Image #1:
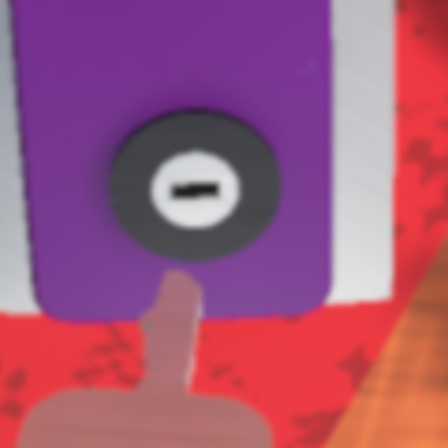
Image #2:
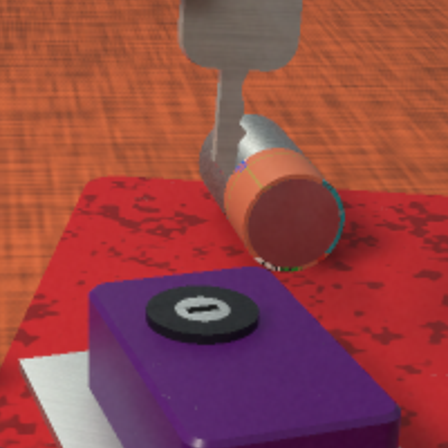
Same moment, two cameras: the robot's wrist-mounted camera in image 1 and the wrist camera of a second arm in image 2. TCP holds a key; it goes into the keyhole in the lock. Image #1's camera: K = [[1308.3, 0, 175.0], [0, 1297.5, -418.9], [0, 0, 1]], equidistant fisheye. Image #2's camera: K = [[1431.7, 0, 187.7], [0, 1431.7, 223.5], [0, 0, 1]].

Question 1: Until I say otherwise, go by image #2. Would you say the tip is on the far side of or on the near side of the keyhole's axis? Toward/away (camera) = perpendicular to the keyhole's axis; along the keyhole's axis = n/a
near side
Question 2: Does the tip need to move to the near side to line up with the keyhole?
no
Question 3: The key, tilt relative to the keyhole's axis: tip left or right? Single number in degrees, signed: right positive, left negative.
-2
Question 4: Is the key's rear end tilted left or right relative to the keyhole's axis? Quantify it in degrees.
2° right
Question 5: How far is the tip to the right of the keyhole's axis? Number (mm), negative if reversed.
4.6
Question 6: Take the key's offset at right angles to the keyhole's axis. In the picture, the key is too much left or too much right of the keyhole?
Too much right
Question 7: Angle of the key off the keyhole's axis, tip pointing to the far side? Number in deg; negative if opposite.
-11
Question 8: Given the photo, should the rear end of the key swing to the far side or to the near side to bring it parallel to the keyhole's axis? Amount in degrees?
11° to the near side
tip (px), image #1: (175, 277)
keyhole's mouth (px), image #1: (195, 190)
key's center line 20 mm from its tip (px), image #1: (158, 378)
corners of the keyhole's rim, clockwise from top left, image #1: (169, 182), (220, 180), (221, 198), (170, 199)
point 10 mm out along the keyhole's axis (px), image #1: (196, 219)
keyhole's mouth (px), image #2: (202, 309)
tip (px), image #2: (227, 174)
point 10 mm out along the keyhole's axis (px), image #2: (204, 271)
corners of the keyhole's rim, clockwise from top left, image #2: (184, 308), (216, 304), (220, 309), (189, 313)
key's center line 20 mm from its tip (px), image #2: (234, 87)
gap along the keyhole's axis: 36.3 mm
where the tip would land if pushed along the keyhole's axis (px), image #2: (221, 316)
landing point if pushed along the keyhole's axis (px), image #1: (175, 164)
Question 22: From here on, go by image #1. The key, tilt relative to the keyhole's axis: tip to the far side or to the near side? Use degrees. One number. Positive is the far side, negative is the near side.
-9
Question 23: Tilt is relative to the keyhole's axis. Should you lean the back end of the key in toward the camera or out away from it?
toward
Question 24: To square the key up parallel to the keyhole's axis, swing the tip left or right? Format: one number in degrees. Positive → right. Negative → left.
-6
